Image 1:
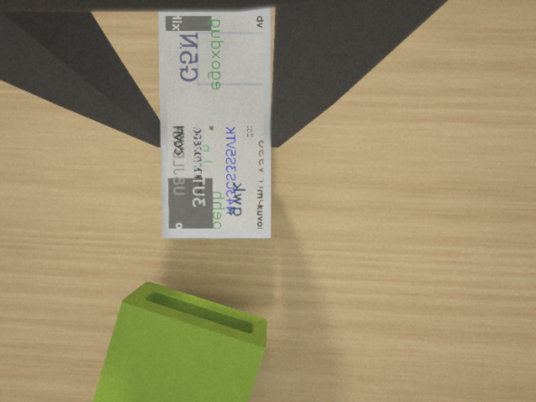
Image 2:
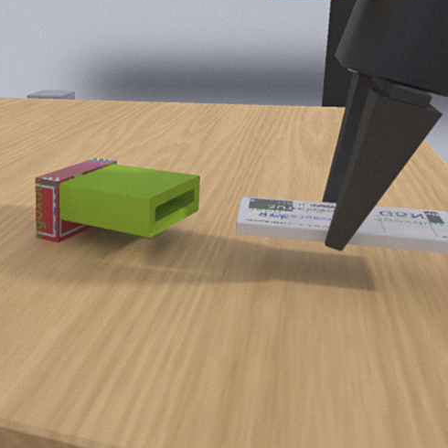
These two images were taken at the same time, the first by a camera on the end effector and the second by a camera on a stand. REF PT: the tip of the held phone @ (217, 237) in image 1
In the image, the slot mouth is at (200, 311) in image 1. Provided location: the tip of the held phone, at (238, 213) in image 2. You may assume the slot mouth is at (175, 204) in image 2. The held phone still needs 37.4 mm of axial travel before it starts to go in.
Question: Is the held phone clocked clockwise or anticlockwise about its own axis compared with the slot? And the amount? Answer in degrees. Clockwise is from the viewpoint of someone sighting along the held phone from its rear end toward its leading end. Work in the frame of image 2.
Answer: 1° anticlockwise
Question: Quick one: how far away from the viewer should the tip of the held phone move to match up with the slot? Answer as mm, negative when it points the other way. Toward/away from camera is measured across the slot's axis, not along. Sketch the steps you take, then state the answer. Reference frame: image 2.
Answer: Image 2: leading end at (238, 213), slot at (175, 204)
Image 1: leading end at (217, 237), slot at (200, 311)
Let g be the gap along the axis, d the offset away from image 2's camera, and s the offset downward in image 2
s ≈ -0.8 mm
In image 2 it looks 35.3 mm out along the axis: 0.91 g + 0.41 d = 35.3
In image 1 it looks -2.8 mm across the axis (right is positive): -0.91 d + 0.41 s = -2.8
Solving: g = 37.6 mm, d = 2.7 mm
=> -2.7
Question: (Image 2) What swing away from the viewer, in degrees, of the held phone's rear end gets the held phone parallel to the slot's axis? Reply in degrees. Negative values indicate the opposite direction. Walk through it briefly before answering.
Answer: If it were straight, the held phone would be seen about 71° from end-on
It's seen about 88° from end-on
Its rear end leans 88 - 71 = 17° away from the viewer, so its leading end points toward the viewer
=> -17
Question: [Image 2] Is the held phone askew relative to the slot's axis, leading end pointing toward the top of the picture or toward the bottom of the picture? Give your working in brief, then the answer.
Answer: Leading end at (238, 213)
50 mm back along its center line: (334, 222)
If it were straight, that would be at (332, 229)
The difference has a component of 8.1 px toward the top of the picture
At about 1.86 px/mm, that's 8.1 / 1.86 = 4.4 mm
Its rear end leans asin(4.4 / 50) = 5° that way, so its leading end points toward the bottom of the picture
=> down
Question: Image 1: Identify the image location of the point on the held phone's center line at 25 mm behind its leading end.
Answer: (217, 185)
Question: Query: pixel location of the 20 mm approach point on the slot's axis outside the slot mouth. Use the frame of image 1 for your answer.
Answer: (212, 273)
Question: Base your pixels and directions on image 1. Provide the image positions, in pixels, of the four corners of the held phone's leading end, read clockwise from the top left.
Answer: (162, 238), (168, 236), (269, 236), (269, 238)
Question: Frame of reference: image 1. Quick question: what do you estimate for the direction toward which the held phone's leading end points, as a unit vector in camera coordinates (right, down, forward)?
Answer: [0.00, 1.00, 0.04]
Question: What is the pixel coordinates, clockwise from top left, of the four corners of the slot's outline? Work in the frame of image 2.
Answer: (155, 207), (195, 188), (194, 202), (155, 223)
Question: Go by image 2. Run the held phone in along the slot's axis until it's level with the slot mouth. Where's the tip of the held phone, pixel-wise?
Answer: (178, 203)
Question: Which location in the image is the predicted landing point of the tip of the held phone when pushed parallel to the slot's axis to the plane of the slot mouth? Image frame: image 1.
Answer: (195, 309)
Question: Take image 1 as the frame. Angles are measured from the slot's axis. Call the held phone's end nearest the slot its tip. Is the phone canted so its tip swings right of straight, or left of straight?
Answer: Right
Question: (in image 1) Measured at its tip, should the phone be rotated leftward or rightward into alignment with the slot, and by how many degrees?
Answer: Leftward, 17°
